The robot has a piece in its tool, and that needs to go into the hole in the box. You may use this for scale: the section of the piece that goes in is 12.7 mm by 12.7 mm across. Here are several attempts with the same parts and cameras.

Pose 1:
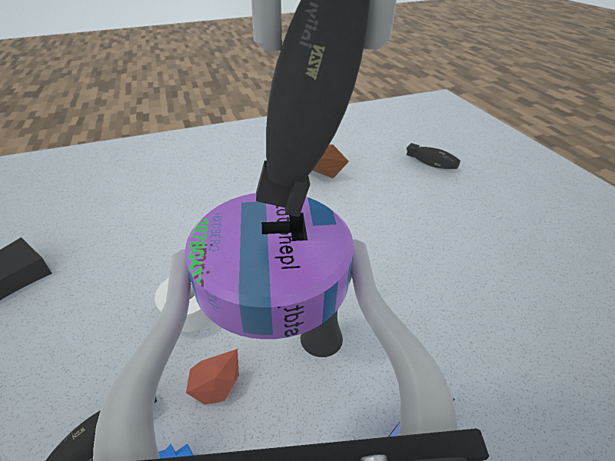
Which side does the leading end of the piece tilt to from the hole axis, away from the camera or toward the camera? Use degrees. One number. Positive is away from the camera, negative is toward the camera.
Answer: -8
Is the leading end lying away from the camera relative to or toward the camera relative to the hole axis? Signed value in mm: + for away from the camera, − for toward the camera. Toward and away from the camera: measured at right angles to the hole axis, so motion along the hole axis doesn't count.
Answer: 0.5
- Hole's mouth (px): [283, 227]

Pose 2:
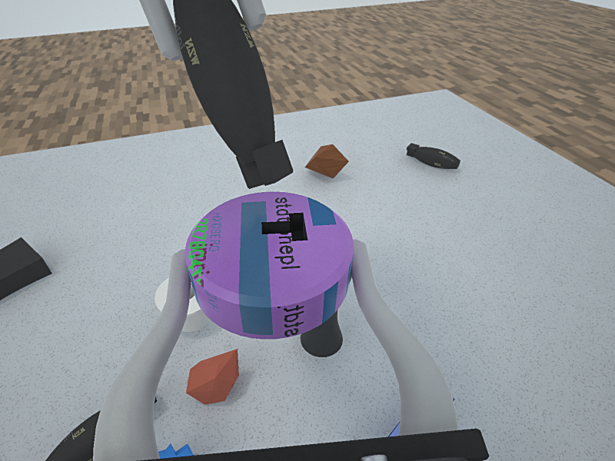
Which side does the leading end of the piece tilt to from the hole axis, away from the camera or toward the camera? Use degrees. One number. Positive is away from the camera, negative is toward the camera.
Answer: -27
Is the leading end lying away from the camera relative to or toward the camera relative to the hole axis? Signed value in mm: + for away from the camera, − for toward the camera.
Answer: 10.4
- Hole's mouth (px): [283, 227]

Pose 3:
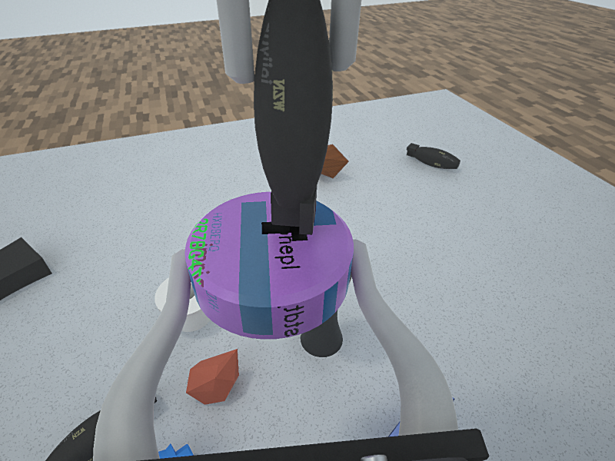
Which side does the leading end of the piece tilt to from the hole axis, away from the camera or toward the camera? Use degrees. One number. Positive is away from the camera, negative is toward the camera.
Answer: -5
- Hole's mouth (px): [283, 227]

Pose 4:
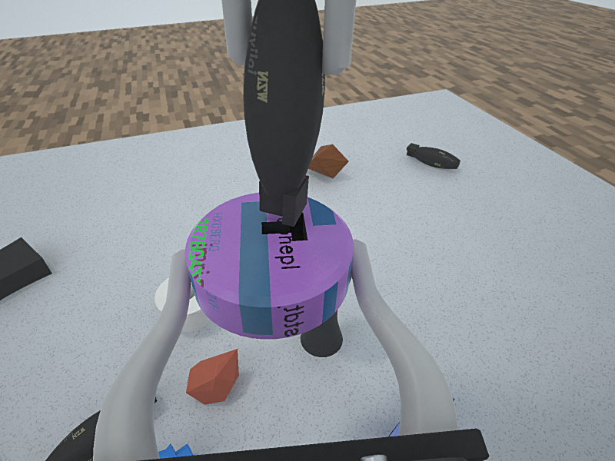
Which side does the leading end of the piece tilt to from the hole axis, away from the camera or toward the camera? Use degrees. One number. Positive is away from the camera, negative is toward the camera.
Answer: -3
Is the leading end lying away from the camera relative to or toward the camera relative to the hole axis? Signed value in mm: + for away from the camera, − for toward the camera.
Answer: 4.3
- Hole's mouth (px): [283, 227]

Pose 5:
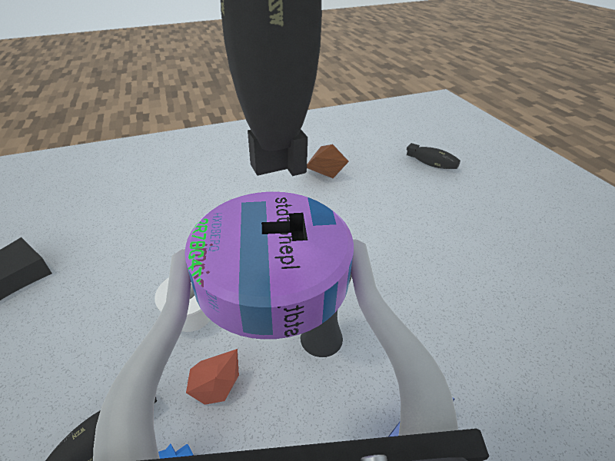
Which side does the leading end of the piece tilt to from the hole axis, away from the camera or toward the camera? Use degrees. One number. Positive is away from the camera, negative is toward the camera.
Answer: 2
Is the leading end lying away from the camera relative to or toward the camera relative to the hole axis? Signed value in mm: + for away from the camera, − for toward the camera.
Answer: -0.3
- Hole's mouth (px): [283, 227]

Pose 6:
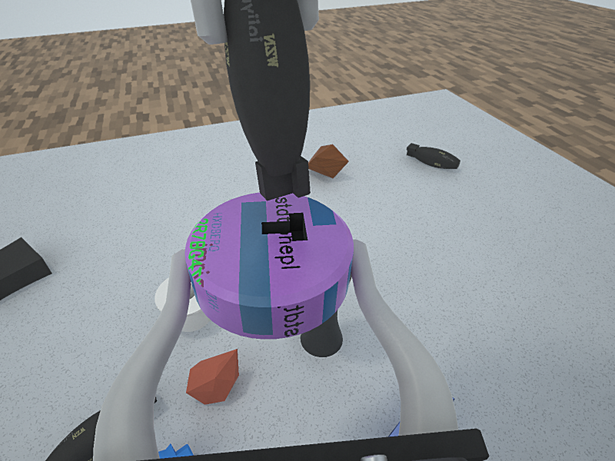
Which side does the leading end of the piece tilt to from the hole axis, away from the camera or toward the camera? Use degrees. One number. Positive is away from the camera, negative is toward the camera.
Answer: -8
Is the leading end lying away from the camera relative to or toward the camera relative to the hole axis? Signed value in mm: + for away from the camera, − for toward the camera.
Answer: 5.6
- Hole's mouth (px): [283, 227]

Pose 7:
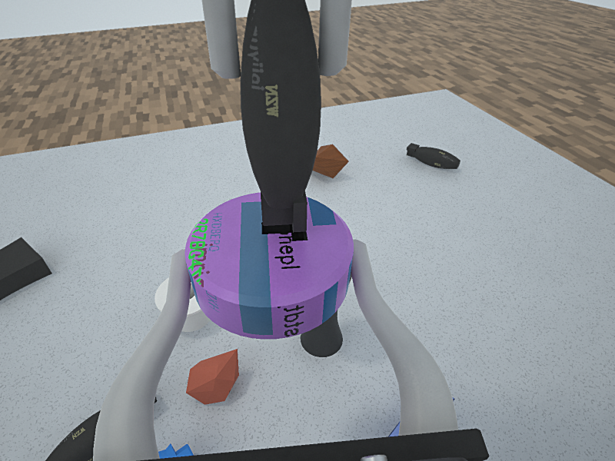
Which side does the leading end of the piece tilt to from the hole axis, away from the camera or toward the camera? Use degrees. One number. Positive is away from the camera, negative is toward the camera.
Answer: 0
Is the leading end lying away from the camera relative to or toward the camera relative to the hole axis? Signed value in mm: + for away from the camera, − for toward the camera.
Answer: 0.0
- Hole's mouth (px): [283, 227]

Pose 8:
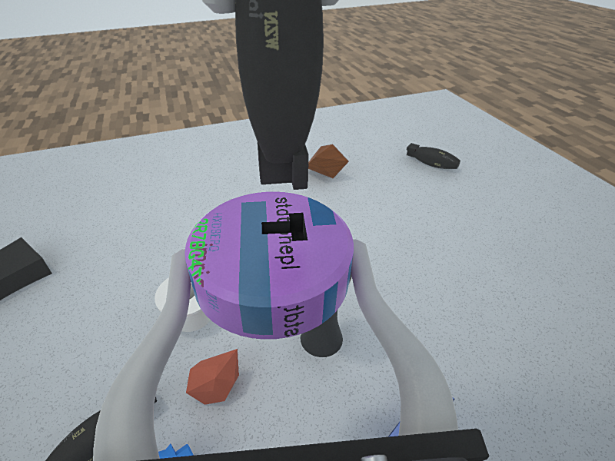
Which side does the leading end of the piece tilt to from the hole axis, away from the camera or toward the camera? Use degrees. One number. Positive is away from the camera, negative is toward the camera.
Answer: 0
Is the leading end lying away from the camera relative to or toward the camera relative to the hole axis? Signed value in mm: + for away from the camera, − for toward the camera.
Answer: 2.2
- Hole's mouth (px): [283, 227]
